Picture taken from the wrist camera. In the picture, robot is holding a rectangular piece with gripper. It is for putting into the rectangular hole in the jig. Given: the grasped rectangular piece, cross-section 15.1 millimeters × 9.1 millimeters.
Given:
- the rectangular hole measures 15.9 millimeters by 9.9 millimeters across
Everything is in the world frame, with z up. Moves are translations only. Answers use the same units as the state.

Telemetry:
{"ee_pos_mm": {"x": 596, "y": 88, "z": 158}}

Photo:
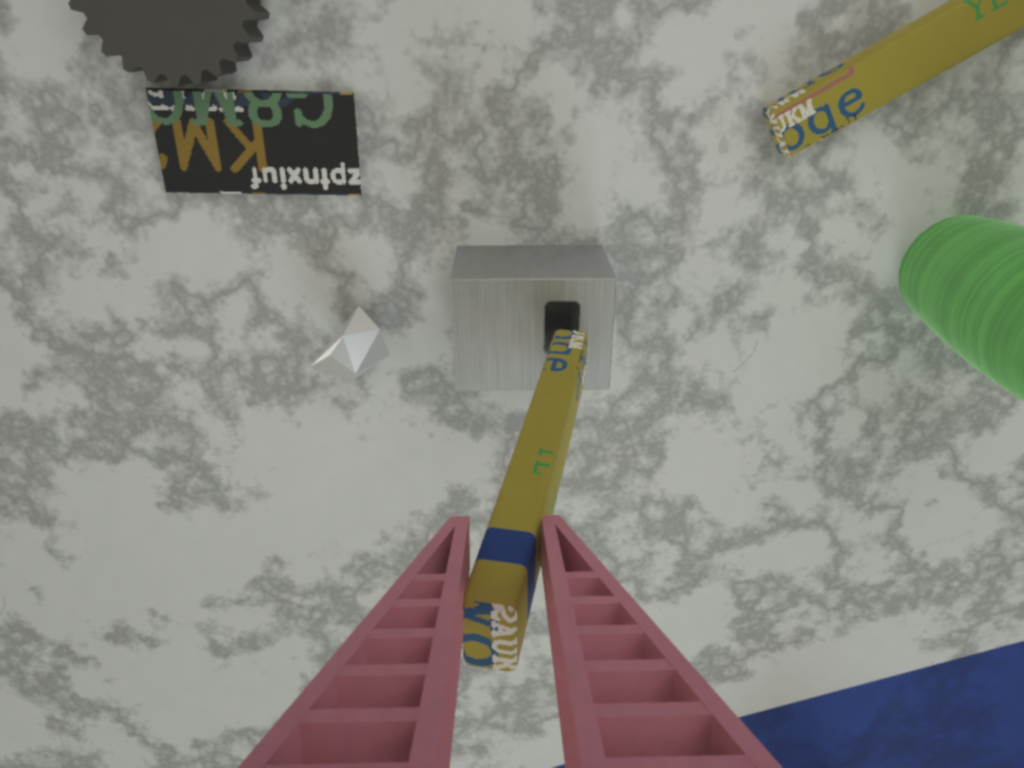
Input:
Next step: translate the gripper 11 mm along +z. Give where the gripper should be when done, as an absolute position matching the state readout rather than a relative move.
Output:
{"x": 596, "y": 88, "z": 169}
